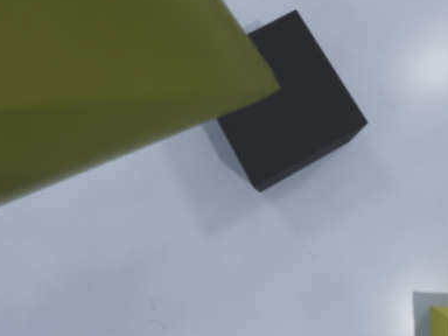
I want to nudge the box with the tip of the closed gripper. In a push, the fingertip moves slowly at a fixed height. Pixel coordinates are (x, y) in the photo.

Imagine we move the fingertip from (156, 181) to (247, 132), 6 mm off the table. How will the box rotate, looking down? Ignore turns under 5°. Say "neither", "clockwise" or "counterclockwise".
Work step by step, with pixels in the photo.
In the photo, it goes mostly right.
The center of mass is at (276, 107). Projected to the push's height, it's at (277, 116).
The push's line passes through the center of mass.
Pushing right, through the center of mass, slides it with almost no turn.
Answer: neither
